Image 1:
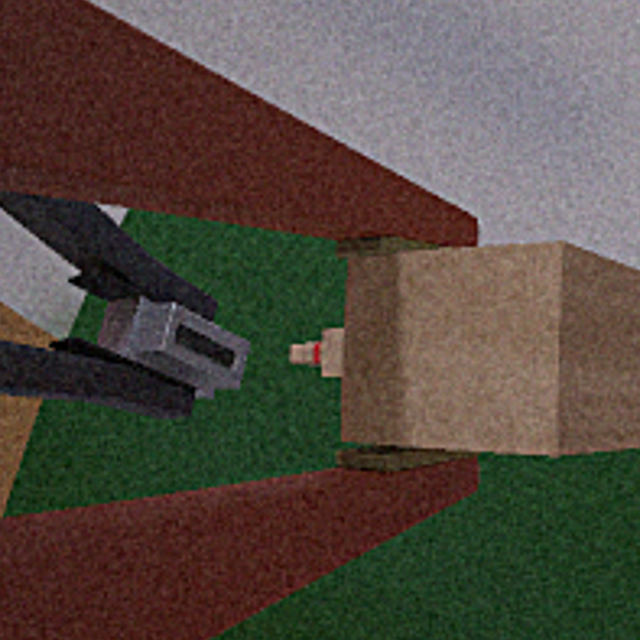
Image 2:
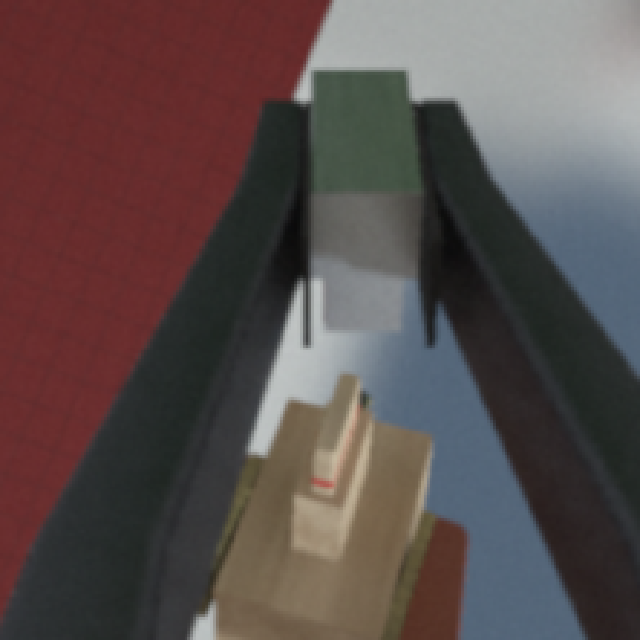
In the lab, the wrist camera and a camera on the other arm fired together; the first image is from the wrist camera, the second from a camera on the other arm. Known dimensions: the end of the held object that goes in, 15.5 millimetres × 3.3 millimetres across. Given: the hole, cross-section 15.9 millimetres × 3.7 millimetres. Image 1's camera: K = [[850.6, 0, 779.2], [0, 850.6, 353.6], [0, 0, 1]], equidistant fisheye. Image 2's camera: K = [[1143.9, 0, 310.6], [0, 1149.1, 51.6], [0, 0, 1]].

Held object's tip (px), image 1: (320, 356)
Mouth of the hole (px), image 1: (208, 346)
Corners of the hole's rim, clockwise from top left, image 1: (181, 322), (238, 351), (234, 369), (176, 340)
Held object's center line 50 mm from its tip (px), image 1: (566, 356)
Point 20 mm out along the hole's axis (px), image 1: (273, 341)
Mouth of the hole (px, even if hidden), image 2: (358, 271)
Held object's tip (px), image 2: (338, 410)
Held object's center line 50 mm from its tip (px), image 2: (323, 601)
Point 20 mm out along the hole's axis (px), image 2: (355, 373)
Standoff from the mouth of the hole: 30.9 mm
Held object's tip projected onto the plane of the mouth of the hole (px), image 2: (341, 258)
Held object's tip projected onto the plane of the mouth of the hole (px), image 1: (213, 361)
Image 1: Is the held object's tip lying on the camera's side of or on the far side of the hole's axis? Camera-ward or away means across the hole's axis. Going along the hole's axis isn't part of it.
Far side
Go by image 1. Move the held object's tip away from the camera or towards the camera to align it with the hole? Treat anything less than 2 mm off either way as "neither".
neither
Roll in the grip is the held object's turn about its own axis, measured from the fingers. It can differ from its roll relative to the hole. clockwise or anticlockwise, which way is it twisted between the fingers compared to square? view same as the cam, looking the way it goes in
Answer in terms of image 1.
clockwise
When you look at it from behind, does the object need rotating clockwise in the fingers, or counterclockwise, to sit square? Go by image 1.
counterclockwise
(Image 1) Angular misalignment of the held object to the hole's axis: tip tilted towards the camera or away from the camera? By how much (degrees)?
Away, 1 deg
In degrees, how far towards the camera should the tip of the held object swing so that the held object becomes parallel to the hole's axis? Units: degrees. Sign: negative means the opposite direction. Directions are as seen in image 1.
1
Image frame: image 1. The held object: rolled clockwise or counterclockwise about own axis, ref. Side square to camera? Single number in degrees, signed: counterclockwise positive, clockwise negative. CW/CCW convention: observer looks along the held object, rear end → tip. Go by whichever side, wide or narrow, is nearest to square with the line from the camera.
-3
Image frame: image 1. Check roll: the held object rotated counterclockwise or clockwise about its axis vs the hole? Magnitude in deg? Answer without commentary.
Counterclockwise, 17 deg
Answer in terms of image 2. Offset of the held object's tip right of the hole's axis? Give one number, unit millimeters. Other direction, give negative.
-2.4
